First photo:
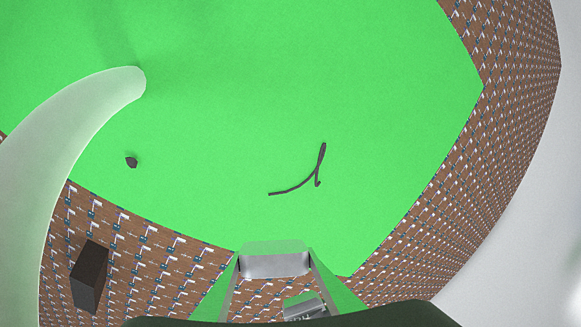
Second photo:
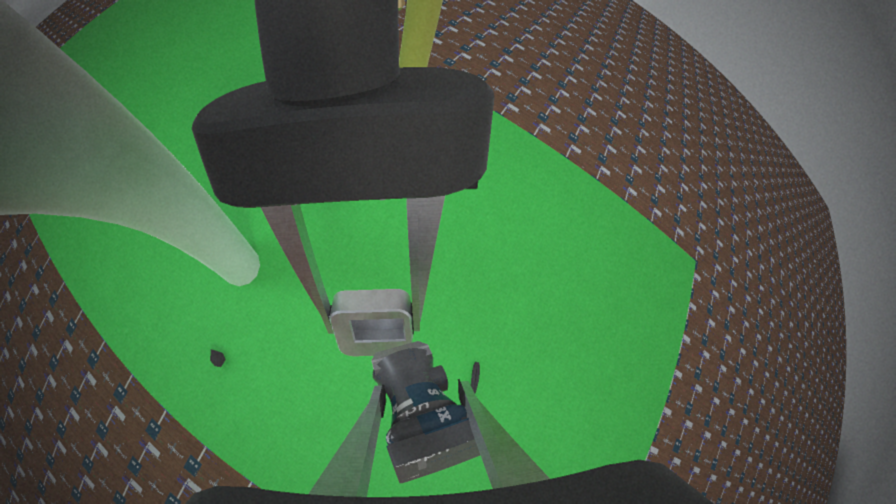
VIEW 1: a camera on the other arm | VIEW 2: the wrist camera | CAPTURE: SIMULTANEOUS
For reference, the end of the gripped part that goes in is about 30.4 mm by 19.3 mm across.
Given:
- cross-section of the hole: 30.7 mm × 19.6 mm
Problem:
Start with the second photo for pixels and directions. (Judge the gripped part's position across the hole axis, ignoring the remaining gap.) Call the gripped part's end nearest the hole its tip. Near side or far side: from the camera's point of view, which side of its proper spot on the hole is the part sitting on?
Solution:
Near side
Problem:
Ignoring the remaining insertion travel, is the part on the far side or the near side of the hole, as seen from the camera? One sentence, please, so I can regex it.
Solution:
It is on the near side.
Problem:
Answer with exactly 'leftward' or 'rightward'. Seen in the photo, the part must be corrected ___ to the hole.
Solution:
leftward
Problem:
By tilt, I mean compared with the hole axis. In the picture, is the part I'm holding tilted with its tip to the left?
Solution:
Yes
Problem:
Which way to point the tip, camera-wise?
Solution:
Toward the camera.
